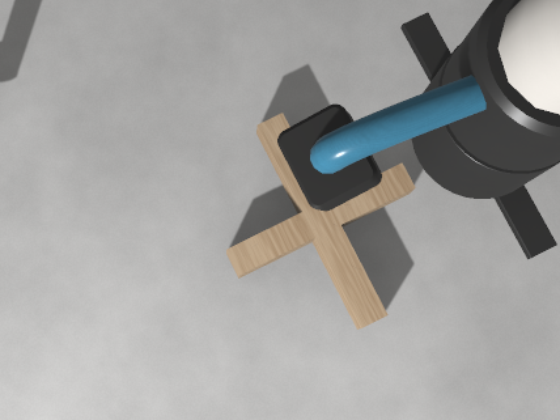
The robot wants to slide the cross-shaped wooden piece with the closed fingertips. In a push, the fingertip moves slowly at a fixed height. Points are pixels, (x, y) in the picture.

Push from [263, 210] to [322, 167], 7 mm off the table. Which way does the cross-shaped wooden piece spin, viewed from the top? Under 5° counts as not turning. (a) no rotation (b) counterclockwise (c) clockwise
c
